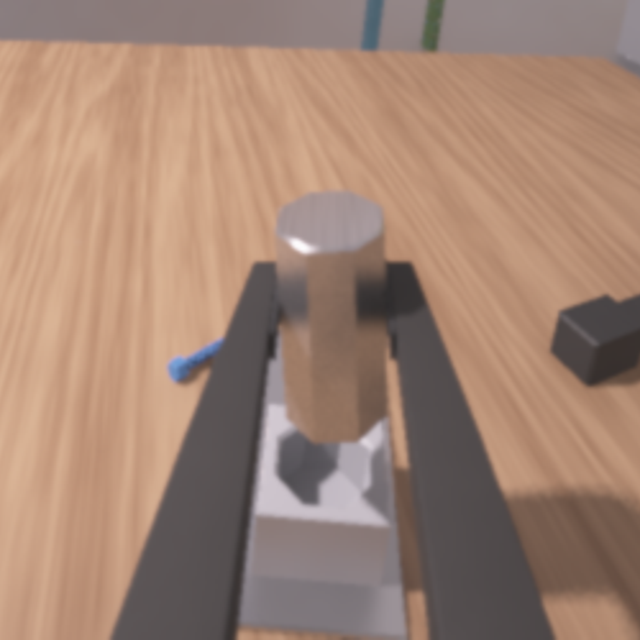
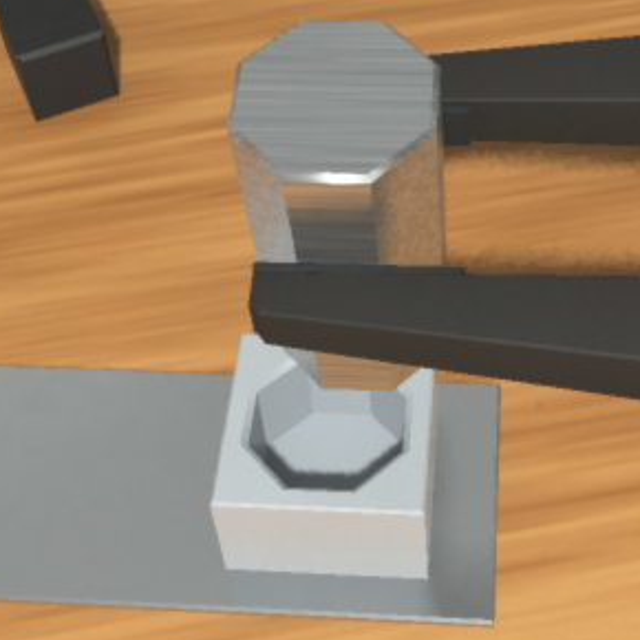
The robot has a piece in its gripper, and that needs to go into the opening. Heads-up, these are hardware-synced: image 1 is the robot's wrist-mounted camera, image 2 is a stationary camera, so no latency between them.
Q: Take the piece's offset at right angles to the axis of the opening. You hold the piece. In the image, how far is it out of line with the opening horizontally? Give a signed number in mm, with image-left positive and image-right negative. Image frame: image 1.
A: -1 mm
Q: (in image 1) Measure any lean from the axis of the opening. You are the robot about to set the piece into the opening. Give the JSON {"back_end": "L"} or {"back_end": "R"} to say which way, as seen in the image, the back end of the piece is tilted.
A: {"back_end": "L"}
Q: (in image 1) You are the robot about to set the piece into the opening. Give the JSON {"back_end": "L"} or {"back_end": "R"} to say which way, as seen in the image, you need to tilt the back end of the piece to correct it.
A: {"back_end": "R"}
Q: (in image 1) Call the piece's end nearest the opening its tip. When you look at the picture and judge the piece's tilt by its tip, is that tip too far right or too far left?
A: The tip is too far right.
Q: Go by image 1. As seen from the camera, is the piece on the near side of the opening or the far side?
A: near
